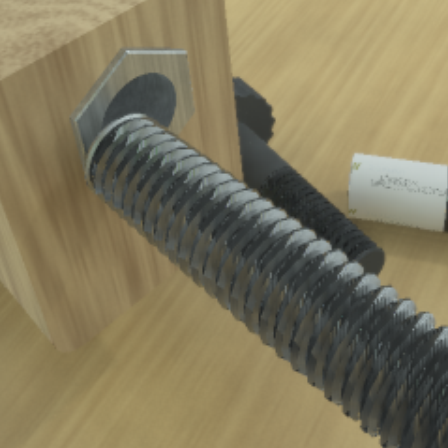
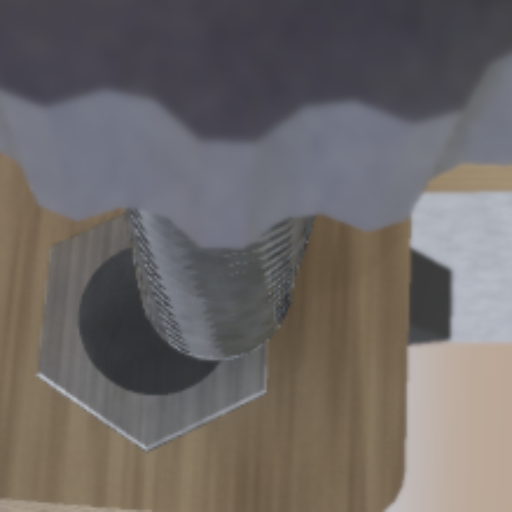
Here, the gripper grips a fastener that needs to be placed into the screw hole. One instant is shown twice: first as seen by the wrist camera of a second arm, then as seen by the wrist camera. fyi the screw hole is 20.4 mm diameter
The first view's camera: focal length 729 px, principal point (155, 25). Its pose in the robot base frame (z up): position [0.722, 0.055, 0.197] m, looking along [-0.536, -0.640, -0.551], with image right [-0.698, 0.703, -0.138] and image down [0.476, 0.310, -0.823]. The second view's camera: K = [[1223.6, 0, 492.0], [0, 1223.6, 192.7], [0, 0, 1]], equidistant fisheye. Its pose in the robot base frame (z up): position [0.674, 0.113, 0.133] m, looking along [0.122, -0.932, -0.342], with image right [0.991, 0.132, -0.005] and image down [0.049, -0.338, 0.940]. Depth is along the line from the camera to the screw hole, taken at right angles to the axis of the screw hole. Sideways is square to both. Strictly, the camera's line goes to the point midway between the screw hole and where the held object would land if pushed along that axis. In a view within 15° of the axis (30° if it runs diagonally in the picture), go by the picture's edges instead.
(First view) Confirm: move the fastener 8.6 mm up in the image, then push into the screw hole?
Yes. It's already straight, so go ahead.
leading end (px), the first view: (120, 153)
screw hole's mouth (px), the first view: (140, 116)
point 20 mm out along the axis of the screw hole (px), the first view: (203, 161)
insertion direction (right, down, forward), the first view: [-0.63, -0.35, 0.69]
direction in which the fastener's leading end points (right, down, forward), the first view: [-0.64, -0.36, 0.69]
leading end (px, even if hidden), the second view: (216, 289)
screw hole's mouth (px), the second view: (155, 318)
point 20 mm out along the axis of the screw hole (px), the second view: (149, 276)
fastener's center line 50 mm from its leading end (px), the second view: (222, 145)
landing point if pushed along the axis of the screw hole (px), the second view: (216, 292)
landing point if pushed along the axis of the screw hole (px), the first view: (115, 148)
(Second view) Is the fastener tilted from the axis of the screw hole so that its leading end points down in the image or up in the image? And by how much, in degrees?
0 degrees
